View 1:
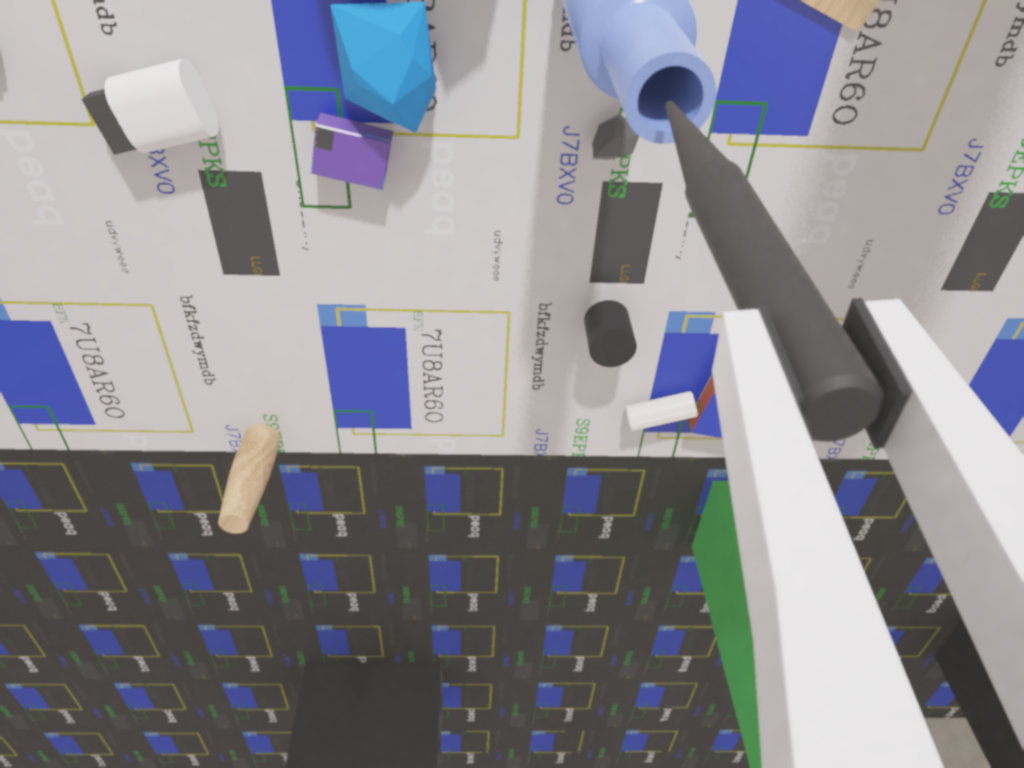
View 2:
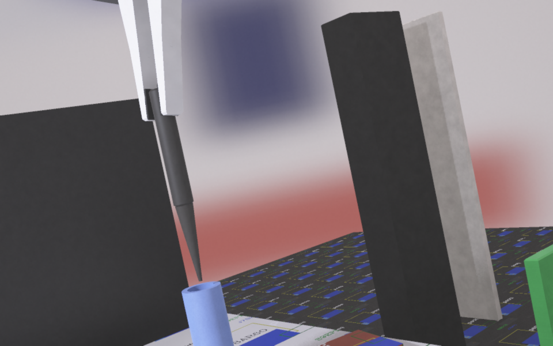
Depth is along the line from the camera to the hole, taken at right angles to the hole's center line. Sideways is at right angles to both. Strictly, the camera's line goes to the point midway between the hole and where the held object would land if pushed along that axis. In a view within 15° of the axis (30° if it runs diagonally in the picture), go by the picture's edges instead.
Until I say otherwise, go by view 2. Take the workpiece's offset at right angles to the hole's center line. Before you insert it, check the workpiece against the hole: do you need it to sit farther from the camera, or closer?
Farther
